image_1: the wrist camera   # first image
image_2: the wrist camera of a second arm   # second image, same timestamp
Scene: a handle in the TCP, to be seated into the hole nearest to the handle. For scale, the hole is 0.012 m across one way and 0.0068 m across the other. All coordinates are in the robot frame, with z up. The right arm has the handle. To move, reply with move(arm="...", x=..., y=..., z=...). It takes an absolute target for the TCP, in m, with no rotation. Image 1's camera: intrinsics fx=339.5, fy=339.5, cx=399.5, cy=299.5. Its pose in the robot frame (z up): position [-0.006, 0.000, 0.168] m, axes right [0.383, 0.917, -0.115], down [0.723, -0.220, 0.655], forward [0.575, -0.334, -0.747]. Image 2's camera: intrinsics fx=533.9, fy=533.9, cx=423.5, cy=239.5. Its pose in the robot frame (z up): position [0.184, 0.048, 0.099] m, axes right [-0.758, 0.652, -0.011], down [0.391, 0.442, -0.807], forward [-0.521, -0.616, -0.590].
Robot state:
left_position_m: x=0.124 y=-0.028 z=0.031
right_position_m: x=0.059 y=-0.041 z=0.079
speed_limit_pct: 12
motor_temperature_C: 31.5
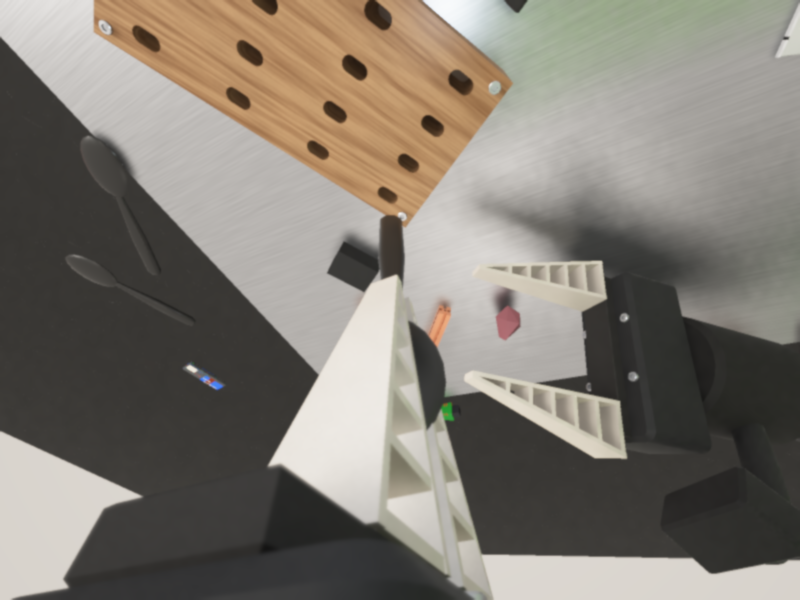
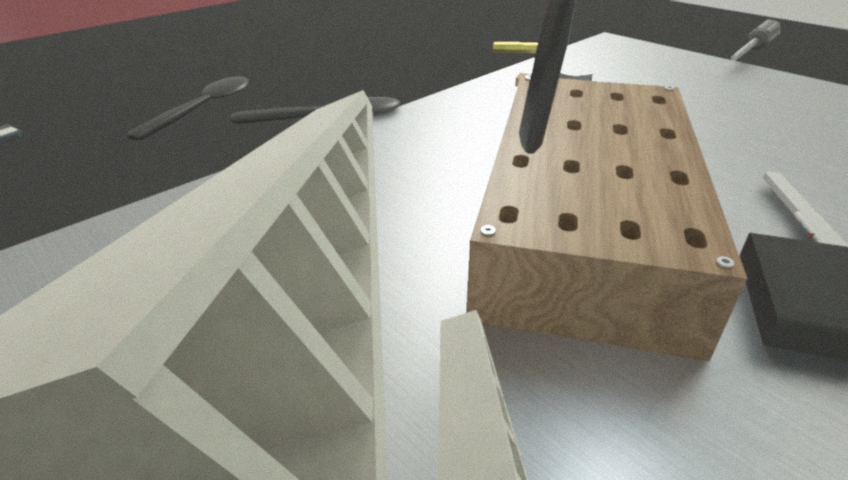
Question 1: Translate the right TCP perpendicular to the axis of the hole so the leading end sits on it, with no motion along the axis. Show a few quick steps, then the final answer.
Now at x=0.059 y=-0.041 z=0.079
Move by x=-0.001 y=-0.006 z=0.000
x: 0.059 - 0.001 = 0.058
y: -0.041 - 0.006 = -0.047
z: 0.079 + 0.000 = 0.079
=> move(arm="right", x=0.058, y=-0.047, z=0.079)
